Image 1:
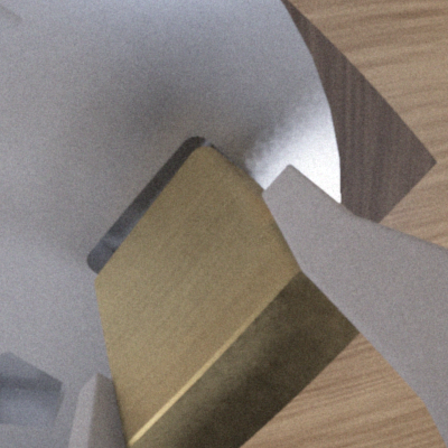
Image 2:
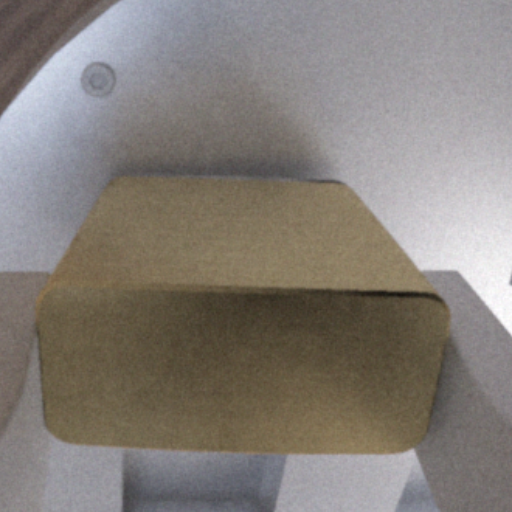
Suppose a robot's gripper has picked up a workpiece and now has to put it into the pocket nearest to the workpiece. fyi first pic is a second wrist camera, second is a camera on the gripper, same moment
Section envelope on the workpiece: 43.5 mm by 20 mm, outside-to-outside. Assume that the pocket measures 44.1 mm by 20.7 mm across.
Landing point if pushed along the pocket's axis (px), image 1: [174, 226]
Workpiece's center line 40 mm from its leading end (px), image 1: [231, 349]
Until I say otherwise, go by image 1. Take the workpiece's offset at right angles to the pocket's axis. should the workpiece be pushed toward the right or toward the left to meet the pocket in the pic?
toward the left
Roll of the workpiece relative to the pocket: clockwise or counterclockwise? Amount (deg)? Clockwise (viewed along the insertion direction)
Counterclockwise, 2°
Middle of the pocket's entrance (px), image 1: [167, 224]
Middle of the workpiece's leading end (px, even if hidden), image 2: [230, 235]
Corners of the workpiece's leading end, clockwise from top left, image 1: [201, 142], [261, 187], [153, 316], [91, 285]
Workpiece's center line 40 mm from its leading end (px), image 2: [239, 337]
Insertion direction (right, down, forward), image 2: [0.00, -0.48, 0.88]
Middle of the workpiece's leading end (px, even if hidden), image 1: [175, 236]
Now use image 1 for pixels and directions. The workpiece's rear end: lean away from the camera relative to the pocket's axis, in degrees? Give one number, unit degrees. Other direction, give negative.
3
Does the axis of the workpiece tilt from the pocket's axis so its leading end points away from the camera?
No
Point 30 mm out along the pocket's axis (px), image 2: [251, 325]
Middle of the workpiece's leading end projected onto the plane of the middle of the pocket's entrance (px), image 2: [226, 221]
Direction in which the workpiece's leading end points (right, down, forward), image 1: [-0.19, -0.51, 0.84]
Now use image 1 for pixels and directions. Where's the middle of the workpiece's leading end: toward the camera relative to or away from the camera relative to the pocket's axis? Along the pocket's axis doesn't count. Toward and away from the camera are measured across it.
Away
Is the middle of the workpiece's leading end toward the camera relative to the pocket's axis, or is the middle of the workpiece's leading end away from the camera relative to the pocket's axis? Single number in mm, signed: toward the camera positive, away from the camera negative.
-0.6
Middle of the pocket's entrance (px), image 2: [229, 229]
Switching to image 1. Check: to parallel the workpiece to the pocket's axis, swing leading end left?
No
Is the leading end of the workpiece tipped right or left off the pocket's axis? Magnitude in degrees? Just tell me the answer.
Left, 11°
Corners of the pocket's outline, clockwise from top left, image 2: [106, 172], [356, 181], [338, 281], [106, 276]
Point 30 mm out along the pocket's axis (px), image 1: [172, 291]
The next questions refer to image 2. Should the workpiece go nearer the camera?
No
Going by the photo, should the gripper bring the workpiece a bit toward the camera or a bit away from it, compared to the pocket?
A bit away from the camera, 1.7 mm.
